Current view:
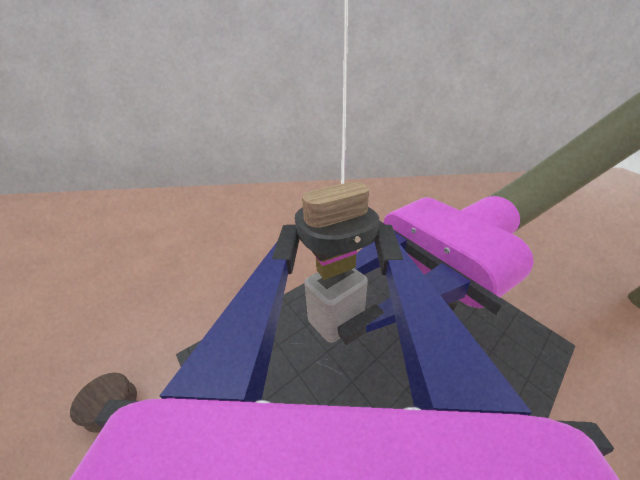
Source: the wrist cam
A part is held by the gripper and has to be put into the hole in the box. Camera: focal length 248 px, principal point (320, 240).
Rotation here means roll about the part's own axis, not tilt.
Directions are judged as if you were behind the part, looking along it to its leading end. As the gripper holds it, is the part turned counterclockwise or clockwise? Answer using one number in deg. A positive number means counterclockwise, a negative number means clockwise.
30.1
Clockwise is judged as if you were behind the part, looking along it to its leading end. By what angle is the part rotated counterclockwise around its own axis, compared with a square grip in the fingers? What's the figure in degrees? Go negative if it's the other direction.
30.1
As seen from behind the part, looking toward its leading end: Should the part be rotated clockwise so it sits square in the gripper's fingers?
yes
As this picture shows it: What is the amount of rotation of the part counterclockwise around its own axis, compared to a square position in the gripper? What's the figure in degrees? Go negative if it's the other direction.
30.1
